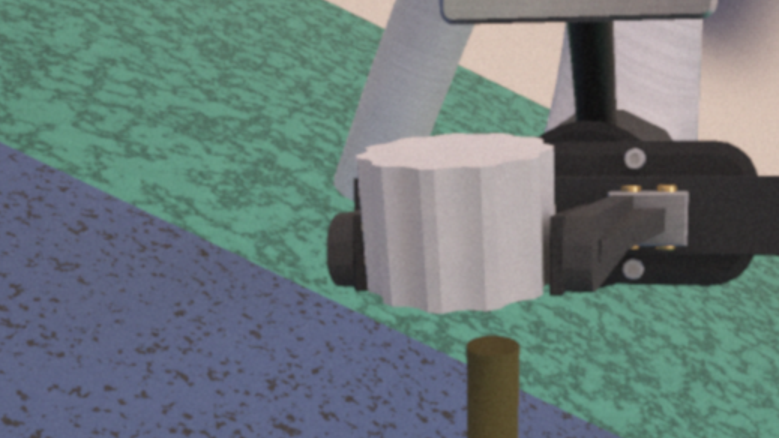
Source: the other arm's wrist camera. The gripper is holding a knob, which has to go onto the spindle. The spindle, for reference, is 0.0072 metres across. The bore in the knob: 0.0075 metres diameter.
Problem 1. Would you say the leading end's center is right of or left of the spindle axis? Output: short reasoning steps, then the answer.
Leading end at (461, 280), spindle at (493, 345)
Gap along the axis ≈ 9.7 mm
Pushed straight on, it lands at (462, 348)
Its miss has a component of 30.8 px left
Scale that way ≈ 7.47 px/mm
Offset = 30.8 / 7.47 = 4.1 mm
Answer: Left
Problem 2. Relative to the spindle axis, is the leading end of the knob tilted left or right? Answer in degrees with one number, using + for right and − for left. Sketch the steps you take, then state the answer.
Leading end at (461, 280)
10 mm back along its center line: (457, 204)
If it were straight, that would be at (461, 204)
The difference has a component of 3.2 px left
At about 7.94 px/mm, that's 3.2 / 7.94 = 0.4 mm
Its back end leans asin(0.4 / 10) = 2° that way, so its leading end points right
Answer: 2
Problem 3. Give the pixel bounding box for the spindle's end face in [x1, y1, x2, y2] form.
[466, 335, 519, 356]
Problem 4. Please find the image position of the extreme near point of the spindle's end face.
(493, 356)
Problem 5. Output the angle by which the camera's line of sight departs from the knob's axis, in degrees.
71
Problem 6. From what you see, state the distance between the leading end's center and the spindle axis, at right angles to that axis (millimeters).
4.2
